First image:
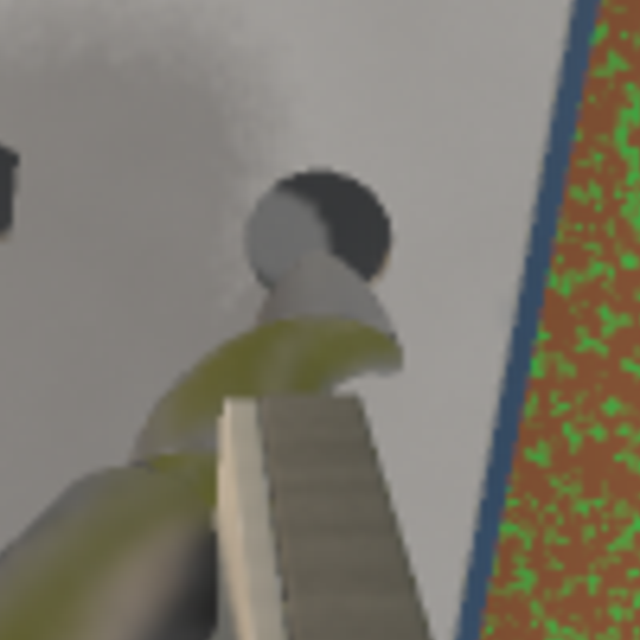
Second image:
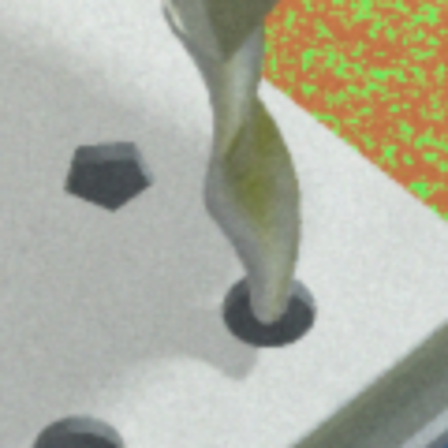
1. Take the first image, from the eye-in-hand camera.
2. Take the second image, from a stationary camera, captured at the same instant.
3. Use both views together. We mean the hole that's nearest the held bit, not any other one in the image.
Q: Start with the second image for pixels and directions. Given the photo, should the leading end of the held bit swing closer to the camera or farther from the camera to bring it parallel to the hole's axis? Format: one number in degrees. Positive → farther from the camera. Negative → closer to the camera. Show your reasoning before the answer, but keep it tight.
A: If it were straight, the held bit would be seen about 38° from end-on
It's seen about 47° from end-on
Its rear end leans 47 - 38 = 9° farther from the camera, so its leading end points closer to the camera
Final answer: 9
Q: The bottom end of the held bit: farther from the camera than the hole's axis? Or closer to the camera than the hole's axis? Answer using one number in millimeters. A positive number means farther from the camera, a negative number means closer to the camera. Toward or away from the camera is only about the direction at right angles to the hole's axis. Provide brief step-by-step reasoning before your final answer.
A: The second image: leading end at (270, 289), hole at (269, 309)
The first image: leading end at (349, 313), hole at (318, 241)
Let g be the gap along the axis, d the offset away from the second image's camera, and s the offset to the right in the second image
s ≈ 0.1 mm
In the second image it looks 2.2 mm out along the axis: 0.61 g + 0.79 d = 2.2
In the first image it looks 4.7 mm out along the axis: 0.26 g - 0.68 d - 0.68 s = 4.7
Solving: g = 8.5 mm, d = -3.8 mm
Final answer: -3.8
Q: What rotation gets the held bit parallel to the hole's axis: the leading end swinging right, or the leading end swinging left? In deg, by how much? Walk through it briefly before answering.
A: Leading end at (270, 289)
30 mm back along its center line: (228, 82)
If it were straight, that would be at (271, 108)
The difference has a component of 43.4 px left
At about 9.58 px/mm, that's 43.4 / 9.58 = 4.5 mm
Its rear end leans asin(4.5 / 30) = 9° that way, so its leading end points right
Final answer: Left, 9°
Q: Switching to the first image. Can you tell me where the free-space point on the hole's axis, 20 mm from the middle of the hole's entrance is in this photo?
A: (308, 320)
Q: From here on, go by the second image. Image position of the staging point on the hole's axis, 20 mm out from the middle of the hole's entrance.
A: (270, 194)
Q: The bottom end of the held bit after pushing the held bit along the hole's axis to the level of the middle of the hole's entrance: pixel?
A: (270, 337)
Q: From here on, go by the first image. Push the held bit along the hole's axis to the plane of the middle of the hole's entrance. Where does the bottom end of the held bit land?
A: (351, 281)
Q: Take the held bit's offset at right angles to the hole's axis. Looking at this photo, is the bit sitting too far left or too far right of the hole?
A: It's sitting too far right.
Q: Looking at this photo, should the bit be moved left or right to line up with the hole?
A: It should be moved left.
